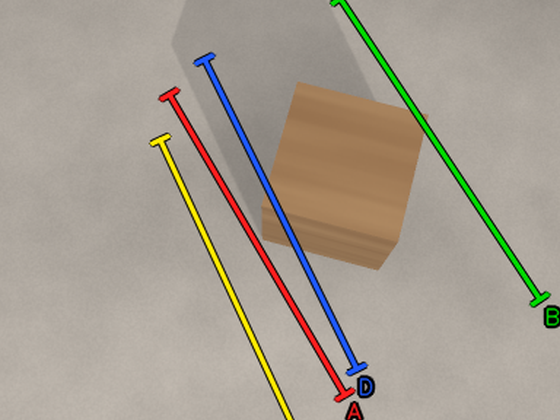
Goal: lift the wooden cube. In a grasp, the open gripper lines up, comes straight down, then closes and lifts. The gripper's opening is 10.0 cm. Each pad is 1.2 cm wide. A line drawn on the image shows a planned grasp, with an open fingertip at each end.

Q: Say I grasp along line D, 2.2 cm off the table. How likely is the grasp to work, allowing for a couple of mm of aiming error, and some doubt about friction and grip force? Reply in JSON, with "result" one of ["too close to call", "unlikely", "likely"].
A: {"result": "unlikely"}
